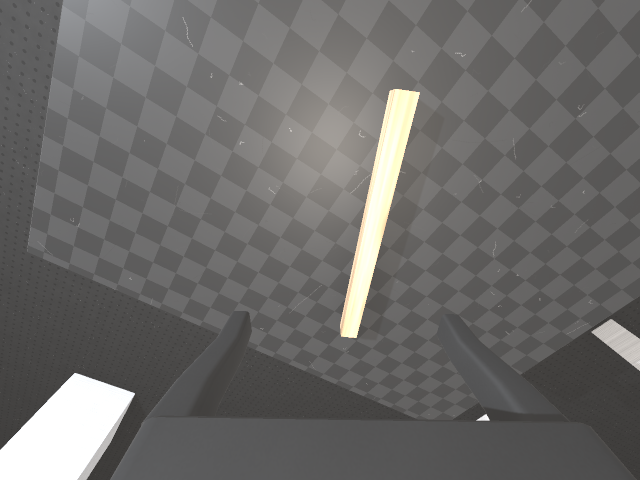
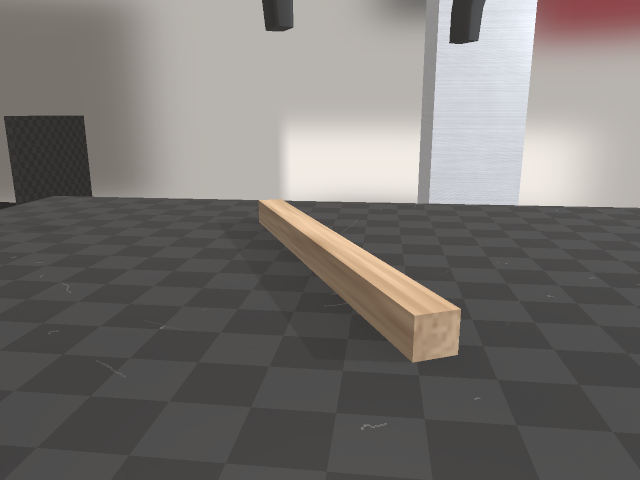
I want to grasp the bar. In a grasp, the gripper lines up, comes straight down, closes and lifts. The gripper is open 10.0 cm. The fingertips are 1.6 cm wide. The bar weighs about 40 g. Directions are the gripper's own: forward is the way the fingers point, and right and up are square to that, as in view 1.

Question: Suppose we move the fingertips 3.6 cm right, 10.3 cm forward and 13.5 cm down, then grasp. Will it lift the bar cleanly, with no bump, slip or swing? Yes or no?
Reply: No
